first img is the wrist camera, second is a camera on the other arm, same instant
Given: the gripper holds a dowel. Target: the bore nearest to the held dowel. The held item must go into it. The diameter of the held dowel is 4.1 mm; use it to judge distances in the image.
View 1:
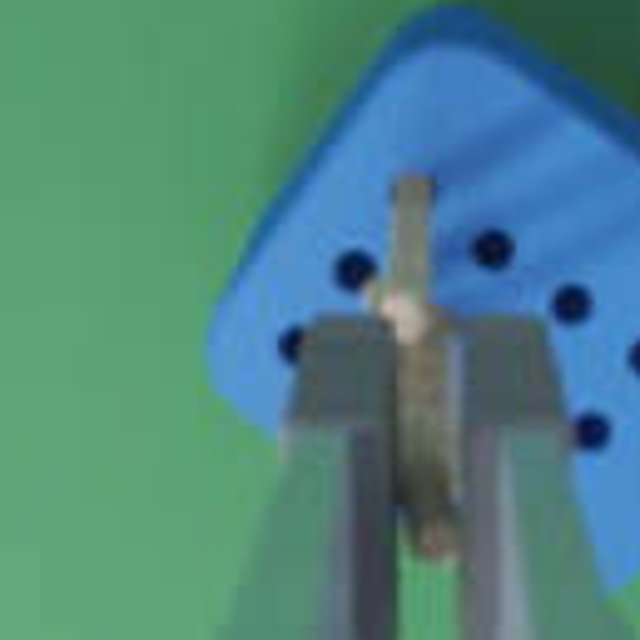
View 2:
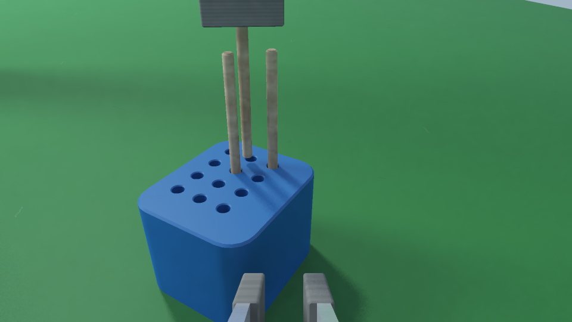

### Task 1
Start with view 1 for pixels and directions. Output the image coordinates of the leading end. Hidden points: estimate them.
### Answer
(382, 291)
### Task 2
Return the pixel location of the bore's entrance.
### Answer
(356, 271)
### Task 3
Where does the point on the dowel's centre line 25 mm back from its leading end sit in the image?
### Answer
(396, 358)
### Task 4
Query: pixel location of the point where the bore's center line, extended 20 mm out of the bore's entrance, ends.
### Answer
(346, 321)
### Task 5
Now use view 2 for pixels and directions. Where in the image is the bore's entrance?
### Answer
(251, 158)
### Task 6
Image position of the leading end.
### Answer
(247, 156)
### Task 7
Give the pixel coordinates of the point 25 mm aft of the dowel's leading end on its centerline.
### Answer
(245, 104)
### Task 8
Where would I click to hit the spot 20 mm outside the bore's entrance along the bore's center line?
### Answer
(249, 116)
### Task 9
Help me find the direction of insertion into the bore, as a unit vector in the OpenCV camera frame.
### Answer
[-0.01, 0.85, 0.53]
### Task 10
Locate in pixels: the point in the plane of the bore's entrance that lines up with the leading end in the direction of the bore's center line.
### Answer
(247, 162)
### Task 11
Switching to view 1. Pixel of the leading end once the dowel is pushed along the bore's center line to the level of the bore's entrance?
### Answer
(383, 284)
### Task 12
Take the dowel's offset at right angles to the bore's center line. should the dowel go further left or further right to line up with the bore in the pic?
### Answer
further left
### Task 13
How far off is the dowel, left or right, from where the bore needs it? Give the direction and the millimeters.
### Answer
3.3 mm right
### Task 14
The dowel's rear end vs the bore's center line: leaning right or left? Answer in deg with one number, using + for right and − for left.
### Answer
5
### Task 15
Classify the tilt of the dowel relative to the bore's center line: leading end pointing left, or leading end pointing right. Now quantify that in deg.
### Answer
5° left
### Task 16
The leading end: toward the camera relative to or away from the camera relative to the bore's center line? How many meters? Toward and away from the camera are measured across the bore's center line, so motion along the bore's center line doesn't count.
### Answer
0.0010 m away
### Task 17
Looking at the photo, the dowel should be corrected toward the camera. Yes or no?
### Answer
Yes
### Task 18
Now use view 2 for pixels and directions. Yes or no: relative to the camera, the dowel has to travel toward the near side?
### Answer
No
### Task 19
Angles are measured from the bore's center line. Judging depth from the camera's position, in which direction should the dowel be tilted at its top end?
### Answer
Away from the camera's position
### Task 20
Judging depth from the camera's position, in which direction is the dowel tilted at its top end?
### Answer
Toward the camera's position
